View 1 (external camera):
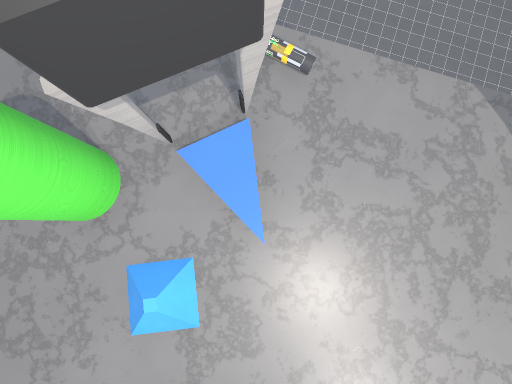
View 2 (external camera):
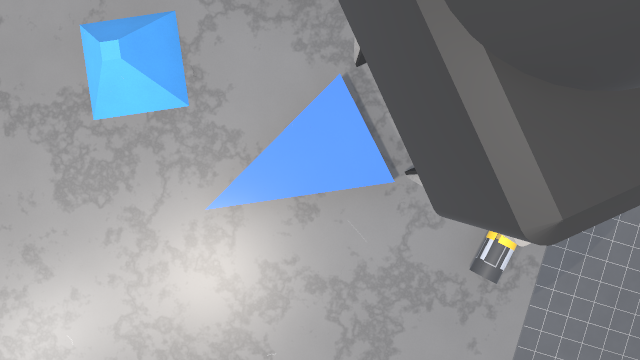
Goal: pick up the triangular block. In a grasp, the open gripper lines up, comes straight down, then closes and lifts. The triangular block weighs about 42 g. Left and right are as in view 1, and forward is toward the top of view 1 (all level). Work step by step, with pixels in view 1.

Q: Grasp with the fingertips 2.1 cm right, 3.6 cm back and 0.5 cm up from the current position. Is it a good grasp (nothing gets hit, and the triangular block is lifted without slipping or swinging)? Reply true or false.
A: Open fingertips: (194, 178) and (266, 148)
Their height above the table: 0.9 cm
Way in: clear.
The fingers overlap it by 0.5 cm from their tips.
Width at the pads: 5.0 cm
Once gripped, the pads press on it about 20° from head-on.
Weight: about 42 g
Center of mass: (230, 171), 0.6 cm horizontally from the middle of where it's gripped
The pads can hold that.
Answer: true
